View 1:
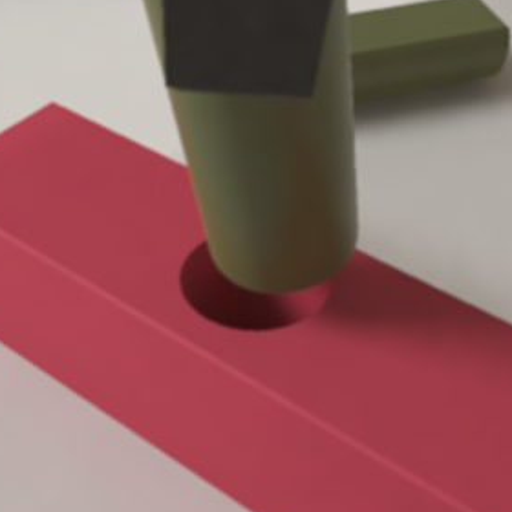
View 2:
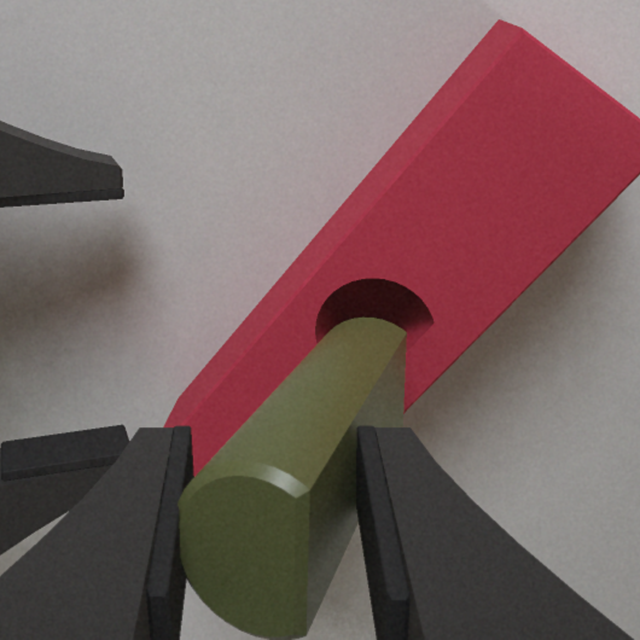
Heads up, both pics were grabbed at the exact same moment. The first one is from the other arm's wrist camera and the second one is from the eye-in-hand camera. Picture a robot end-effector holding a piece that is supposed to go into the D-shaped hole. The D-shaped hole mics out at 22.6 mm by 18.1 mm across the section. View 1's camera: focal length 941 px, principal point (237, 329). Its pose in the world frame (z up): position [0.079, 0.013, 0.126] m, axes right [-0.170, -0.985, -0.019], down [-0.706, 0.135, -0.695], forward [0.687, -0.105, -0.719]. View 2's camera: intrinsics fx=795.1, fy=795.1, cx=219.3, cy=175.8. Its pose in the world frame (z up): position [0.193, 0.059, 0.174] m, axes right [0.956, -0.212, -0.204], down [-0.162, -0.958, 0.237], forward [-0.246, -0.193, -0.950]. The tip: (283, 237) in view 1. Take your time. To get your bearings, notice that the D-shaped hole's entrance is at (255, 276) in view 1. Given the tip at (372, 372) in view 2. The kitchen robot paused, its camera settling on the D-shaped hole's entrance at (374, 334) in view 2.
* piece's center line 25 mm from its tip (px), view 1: (263, 107)
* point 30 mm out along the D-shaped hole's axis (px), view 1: (254, 99)
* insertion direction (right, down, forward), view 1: [0.02, 0.70, 0.72]
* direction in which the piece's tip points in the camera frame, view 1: [0.14, 0.54, 0.83]
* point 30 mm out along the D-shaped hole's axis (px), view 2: (371, 416)
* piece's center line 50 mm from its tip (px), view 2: (285, 506)
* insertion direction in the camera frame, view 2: [0.20, -0.24, 0.95]
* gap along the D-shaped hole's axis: 8 mm
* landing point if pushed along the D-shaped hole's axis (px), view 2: (373, 353)
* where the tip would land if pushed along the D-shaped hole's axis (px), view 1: (283, 276)

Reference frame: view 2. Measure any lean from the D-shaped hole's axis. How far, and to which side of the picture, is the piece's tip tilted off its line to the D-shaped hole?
11.4° to the right

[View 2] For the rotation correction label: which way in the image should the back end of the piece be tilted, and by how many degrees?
Right, 11.4°

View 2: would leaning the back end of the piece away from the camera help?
yes

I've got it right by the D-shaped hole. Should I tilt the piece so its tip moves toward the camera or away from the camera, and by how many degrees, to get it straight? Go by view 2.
Tip toward the camera, 6.6°

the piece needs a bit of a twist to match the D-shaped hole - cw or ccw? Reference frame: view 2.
cw

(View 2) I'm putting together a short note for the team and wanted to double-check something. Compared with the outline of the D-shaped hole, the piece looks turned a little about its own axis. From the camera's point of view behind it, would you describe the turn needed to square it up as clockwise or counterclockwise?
Clockwise

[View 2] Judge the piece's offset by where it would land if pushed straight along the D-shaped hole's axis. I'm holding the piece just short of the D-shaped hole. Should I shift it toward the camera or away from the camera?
I should shift it toward the camera.

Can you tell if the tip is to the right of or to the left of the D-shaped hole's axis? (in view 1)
right

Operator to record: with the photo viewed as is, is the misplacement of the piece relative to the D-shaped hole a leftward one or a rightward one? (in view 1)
Rightward
